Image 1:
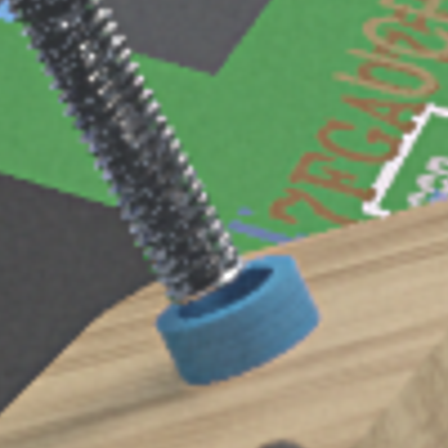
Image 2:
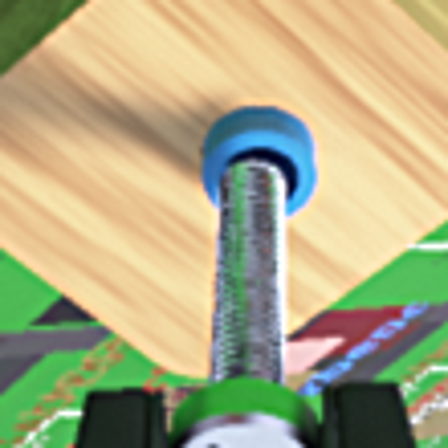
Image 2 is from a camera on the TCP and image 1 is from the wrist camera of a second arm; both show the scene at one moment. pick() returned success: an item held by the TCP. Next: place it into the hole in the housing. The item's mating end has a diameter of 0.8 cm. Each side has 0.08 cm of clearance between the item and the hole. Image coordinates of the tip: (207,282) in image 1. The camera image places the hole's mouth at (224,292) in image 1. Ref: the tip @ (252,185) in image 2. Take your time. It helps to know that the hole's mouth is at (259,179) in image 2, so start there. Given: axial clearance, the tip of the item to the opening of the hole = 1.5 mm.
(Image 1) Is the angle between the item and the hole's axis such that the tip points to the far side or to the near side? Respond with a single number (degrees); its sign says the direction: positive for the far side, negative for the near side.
0
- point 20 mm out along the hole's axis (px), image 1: (127,96)
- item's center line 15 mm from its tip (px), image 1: (129,139)
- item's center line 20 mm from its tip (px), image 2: (249,296)
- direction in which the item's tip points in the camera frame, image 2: [0.01, -0.51, 0.86]
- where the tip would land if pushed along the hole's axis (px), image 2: (252,177)
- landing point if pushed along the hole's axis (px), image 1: (214,297)

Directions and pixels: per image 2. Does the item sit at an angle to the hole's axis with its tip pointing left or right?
right

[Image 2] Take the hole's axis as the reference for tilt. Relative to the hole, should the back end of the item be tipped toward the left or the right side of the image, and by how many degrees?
Toward the right side, 2 degrees
